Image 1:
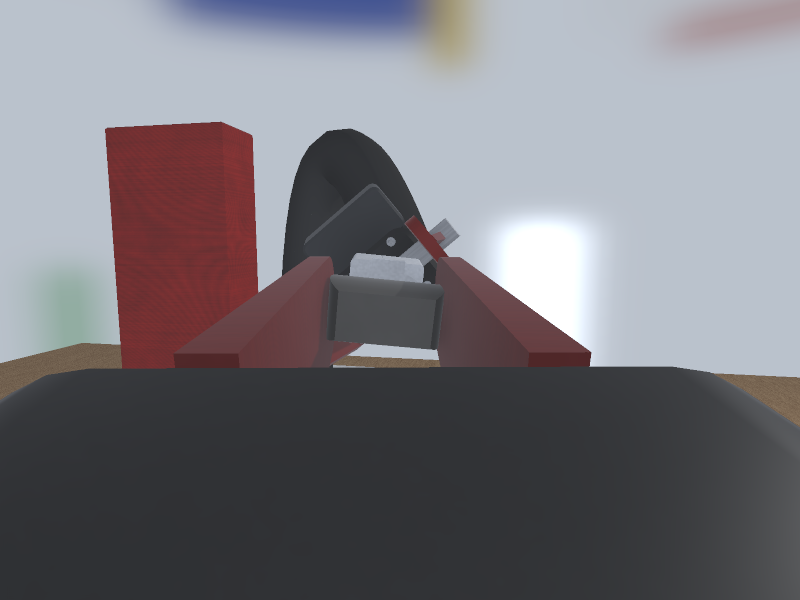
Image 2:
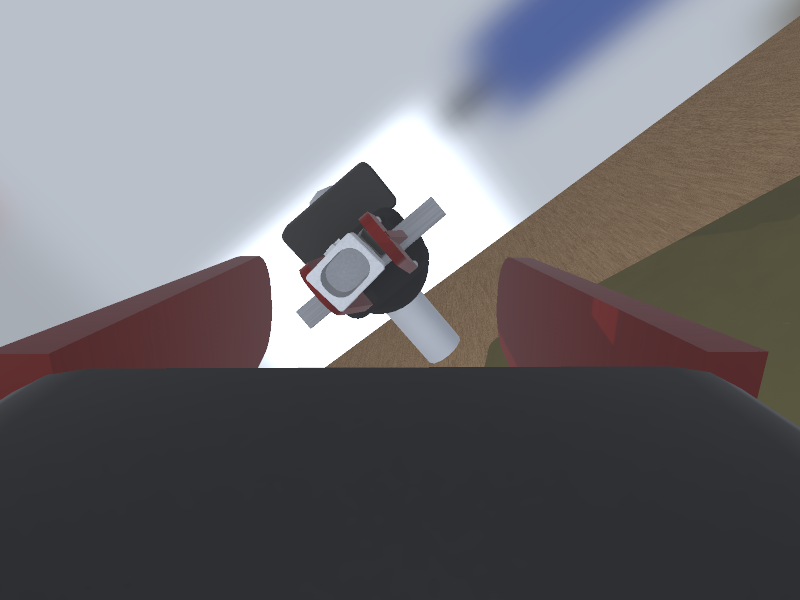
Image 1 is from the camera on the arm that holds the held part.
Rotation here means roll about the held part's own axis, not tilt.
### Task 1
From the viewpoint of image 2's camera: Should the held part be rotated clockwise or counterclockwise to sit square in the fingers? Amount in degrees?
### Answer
6° clockwise

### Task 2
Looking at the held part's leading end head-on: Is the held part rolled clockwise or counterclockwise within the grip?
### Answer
counterclockwise
